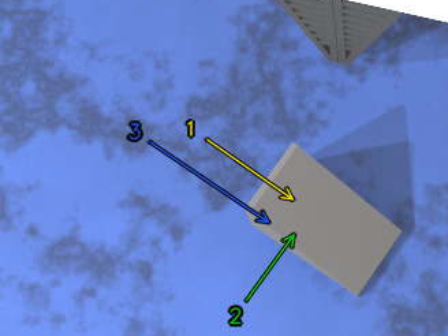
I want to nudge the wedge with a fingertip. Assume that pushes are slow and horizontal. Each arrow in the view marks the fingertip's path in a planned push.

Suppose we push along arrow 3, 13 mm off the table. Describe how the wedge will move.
It slides, and turns counterclockwise by about 25° (seen from above).
